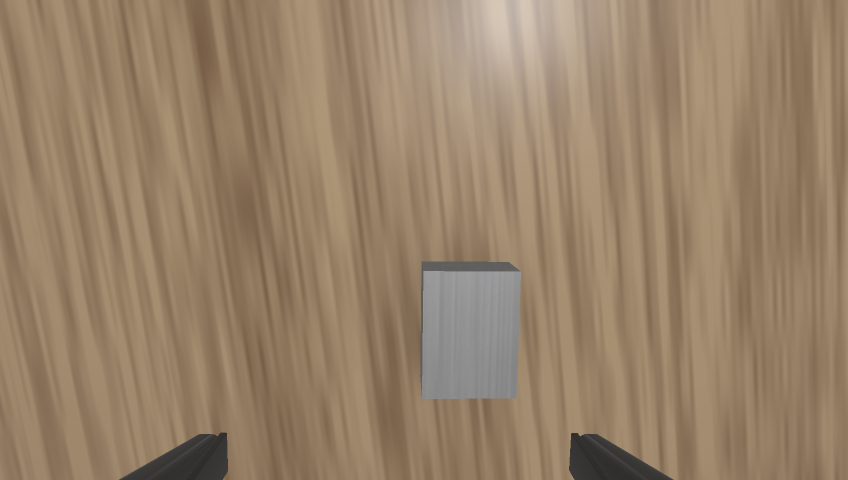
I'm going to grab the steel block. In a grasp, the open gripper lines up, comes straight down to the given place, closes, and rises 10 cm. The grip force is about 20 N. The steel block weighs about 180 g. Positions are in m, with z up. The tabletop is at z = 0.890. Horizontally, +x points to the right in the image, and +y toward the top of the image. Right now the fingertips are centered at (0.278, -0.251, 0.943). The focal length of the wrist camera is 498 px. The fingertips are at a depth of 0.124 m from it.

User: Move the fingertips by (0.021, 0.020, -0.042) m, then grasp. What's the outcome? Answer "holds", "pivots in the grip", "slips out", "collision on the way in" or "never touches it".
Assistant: holds

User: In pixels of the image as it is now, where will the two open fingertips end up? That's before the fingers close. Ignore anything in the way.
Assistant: (336, 322) and (592, 325)
